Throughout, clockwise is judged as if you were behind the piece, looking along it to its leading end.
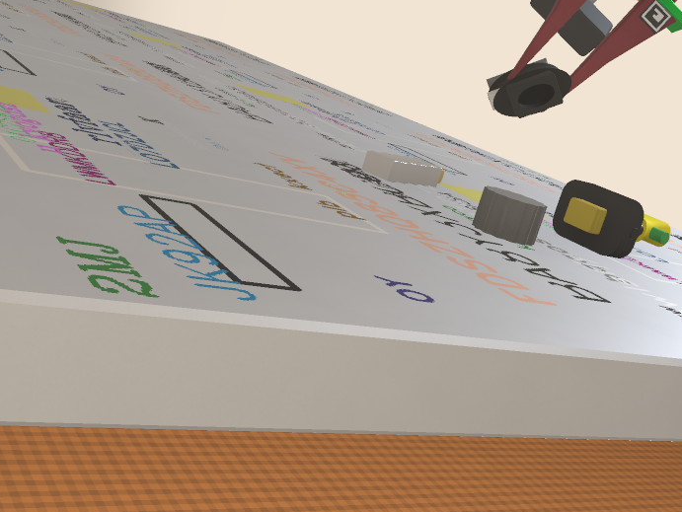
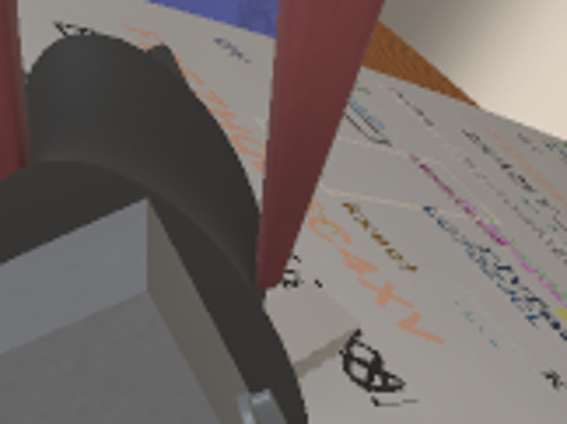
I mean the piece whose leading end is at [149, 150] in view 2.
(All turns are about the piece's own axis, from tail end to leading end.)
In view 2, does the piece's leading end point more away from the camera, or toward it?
Away

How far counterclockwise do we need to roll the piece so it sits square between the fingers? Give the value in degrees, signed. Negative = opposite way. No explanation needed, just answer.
-25.6

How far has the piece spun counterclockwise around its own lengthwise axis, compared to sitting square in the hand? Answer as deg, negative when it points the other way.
+25.6
